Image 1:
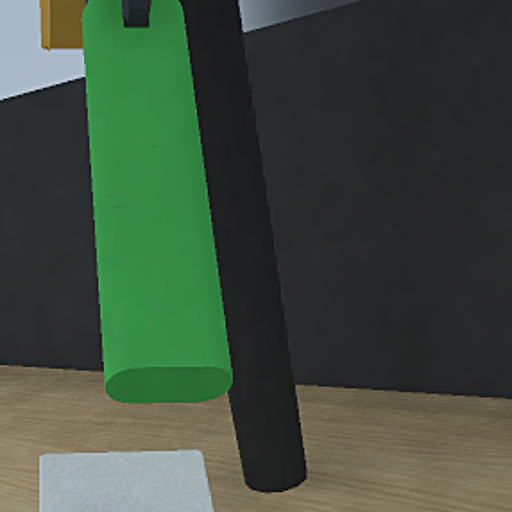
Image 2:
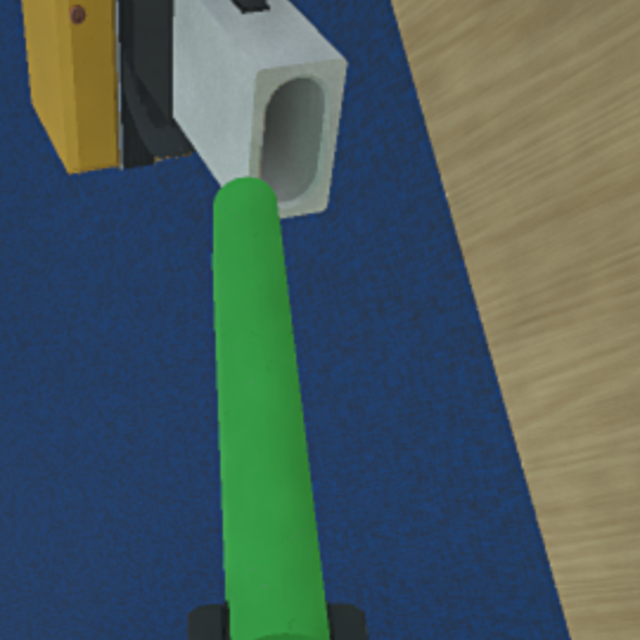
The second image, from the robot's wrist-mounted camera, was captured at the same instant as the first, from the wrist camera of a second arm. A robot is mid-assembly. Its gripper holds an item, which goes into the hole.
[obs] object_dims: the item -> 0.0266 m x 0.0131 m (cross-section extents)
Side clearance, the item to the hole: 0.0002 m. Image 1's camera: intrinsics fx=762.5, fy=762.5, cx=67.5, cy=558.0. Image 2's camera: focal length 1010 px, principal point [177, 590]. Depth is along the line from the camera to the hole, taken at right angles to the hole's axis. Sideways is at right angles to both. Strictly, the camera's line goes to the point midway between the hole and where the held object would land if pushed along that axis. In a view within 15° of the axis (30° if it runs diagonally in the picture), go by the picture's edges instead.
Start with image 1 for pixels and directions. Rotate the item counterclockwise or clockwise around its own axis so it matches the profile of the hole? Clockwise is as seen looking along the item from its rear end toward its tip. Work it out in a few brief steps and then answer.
Across its tip, its midline runs from [105, 386] to [231, 384]
Matched to the hole, that would run from [105, 387] to [231, 383]
So it's rolled about 2° counterclockwise
Answer: Clockwise
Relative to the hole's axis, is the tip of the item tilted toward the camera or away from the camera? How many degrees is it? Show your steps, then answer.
Tip at [168, 385]
50 mm back along its center line: [150, 202]
If it were straight, that would be at [147, 261]
The difference has a component of 63.2 px toward the camera
At about 3.97 px/mm, that's 63.2 / 3.97 = 15.9 mm
Its rear end leans asin(15.9 / 50) = 19° that way, so its tip points away from the camera
Answer: 19° away
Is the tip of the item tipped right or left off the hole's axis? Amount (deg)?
2° left
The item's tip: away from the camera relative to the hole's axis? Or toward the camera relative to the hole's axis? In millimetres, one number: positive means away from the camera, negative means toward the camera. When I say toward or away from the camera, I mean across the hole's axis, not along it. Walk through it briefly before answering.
Image 1: tip at [168, 385], hole at [119, 486]
Image 2: tip at [244, 237], hole at [293, 145]
Let g be the gap along the axis, d the offset away from image 1's camera, and s the offset to the right in image 1
s ≈ 12.9 mm
In image 1 it looks 19.9 mm out along the axis: 0.71 g - 0.71 d + 0.04 s = 19.9
In image 2 it looks 6.5 mm out along the axis: 0.6 g + 0.61 d + 0.52 s = 6.5
Solving: g = 13.6 mm, d = -13.7 mm
Answer: -13.7
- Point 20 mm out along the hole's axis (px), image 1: [113, 425]
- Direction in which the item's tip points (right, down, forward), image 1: [0.04, 0.93, -0.36]
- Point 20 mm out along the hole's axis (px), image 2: [332, 193]
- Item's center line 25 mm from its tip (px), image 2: [249, 309]
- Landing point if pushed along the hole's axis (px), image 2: [221, 203]
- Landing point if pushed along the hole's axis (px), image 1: [176, 428]
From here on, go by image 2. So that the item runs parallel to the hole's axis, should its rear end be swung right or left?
Right
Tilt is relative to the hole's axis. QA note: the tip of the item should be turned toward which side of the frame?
Left
